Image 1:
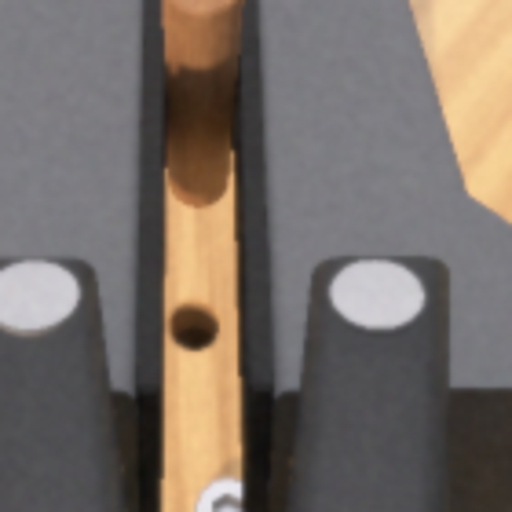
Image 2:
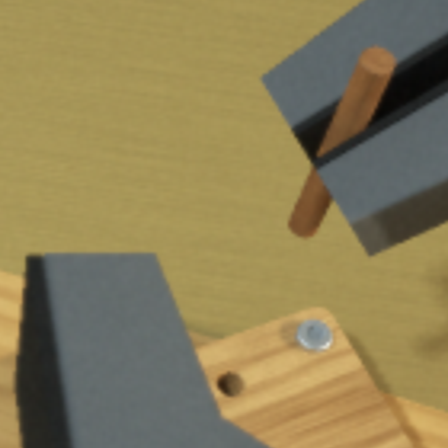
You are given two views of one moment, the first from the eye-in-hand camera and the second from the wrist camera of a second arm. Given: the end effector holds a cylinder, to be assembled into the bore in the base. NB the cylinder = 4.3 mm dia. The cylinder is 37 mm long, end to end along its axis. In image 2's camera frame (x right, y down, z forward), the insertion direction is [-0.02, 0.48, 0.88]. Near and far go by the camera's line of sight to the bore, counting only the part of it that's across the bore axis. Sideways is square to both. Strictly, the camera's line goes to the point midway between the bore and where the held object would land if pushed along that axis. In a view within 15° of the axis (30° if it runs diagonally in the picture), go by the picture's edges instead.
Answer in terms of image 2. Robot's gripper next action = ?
It's lined up and straight, so guide it straight in.
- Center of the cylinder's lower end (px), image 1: (198, 178)
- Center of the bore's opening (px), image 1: (194, 325)
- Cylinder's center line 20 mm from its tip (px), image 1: (200, 83)
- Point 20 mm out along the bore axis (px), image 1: (196, 274)
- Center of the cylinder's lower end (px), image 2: (303, 225)
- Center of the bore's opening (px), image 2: (230, 383)
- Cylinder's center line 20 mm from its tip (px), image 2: (340, 142)
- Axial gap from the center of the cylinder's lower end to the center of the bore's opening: 48.2 mm
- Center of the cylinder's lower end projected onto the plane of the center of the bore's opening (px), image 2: (231, 383)
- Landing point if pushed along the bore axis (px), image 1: (193, 325)
